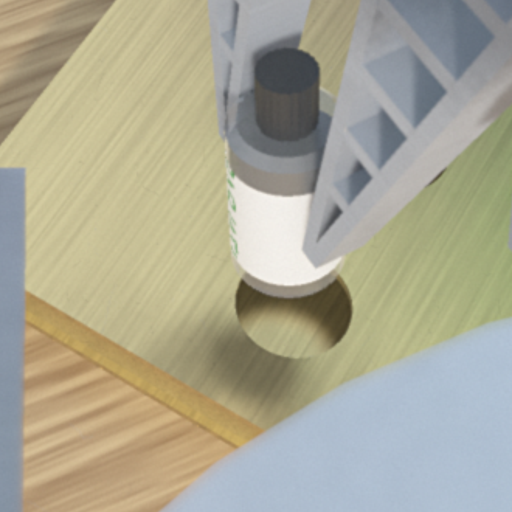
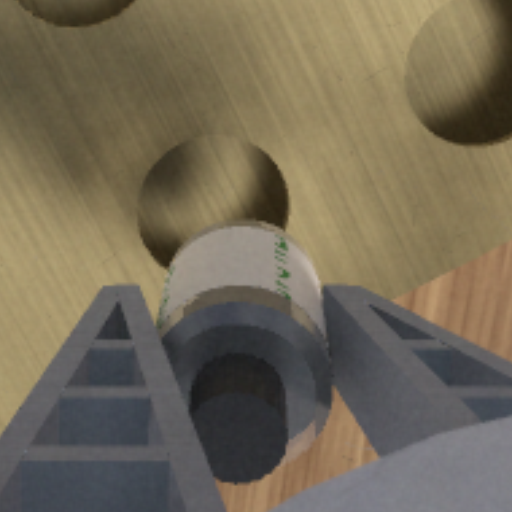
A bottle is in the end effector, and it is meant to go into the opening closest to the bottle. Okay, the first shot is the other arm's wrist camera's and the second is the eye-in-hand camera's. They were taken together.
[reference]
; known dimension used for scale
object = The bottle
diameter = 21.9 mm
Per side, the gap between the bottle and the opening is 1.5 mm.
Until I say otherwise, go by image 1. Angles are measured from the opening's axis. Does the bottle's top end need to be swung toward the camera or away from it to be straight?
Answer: The top end needs to be swung toward the camera.
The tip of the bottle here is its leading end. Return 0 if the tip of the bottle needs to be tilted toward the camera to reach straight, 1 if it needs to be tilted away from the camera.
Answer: 1
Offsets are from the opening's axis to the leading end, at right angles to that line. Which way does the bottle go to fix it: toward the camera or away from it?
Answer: Away from the camera, 3.8 mm.
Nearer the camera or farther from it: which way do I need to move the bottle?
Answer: Farther from it.
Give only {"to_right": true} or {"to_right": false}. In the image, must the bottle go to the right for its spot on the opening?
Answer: {"to_right": true}
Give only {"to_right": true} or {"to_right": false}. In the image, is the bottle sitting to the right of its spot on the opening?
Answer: {"to_right": false}
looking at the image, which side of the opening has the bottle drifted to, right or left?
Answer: left
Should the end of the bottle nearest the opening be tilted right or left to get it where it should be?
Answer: left
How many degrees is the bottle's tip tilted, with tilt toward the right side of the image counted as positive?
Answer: 8°
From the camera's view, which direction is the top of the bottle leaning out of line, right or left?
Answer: Left
